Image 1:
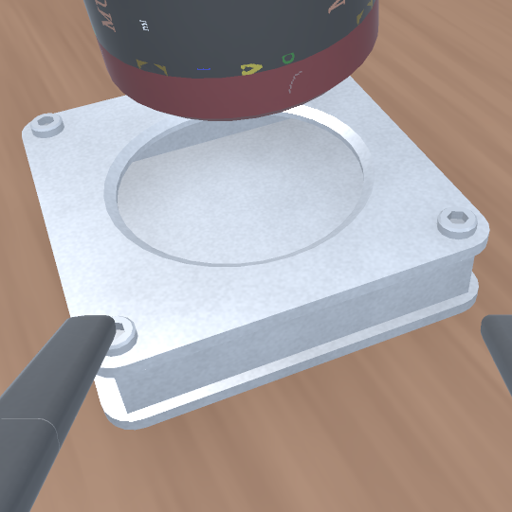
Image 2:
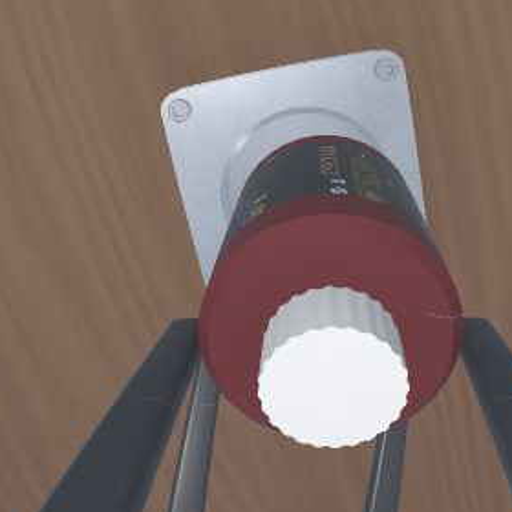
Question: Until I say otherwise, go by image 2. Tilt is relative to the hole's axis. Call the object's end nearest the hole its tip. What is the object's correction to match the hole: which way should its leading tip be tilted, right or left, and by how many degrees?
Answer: Left, 4 degrees
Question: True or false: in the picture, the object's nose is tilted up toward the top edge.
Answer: True
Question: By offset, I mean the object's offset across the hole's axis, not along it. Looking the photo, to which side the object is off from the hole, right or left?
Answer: Right
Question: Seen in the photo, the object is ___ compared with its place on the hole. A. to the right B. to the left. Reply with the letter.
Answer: A
